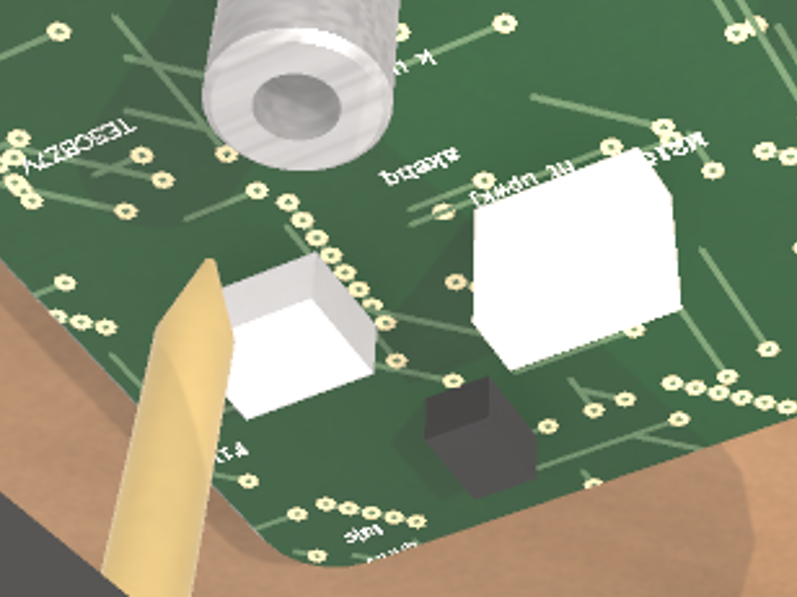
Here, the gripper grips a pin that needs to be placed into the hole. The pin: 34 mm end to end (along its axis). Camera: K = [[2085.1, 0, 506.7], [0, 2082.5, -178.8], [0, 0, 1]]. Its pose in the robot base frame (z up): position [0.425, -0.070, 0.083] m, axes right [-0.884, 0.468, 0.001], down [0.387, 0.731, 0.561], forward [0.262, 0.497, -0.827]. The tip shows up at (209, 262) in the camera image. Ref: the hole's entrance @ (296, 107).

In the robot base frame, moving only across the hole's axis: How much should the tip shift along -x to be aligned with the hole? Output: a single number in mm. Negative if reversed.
2

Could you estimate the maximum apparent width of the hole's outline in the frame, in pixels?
89 px

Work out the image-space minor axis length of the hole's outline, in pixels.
66 px

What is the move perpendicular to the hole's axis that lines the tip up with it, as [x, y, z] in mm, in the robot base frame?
[-1.7, 1.9, 0.0]

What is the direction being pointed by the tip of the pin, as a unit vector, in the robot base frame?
[0.06, 0.11, -0.99]

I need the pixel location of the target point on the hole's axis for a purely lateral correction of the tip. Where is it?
(275, 278)

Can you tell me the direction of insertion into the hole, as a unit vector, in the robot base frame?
[0.00, 0.00, -1.00]

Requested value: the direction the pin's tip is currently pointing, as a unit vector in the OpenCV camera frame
[0.00, -0.45, 0.89]

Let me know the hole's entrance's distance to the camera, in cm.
8.9 cm

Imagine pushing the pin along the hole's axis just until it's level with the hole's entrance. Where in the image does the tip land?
(237, 92)

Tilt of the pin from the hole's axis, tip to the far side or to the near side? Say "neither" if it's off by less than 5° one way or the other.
Far side

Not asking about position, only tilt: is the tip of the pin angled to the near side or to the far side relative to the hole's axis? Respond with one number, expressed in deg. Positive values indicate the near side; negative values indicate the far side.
-7

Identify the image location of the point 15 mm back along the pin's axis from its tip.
(149, 568)

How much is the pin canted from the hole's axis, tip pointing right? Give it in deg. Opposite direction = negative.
1

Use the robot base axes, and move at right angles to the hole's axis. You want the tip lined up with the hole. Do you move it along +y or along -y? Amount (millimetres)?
+y, 2 mm

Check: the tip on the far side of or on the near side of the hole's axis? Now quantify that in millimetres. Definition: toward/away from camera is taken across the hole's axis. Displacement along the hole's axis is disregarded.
0 mm

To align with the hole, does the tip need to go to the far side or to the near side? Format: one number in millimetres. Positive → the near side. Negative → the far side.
0

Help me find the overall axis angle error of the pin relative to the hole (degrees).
7°
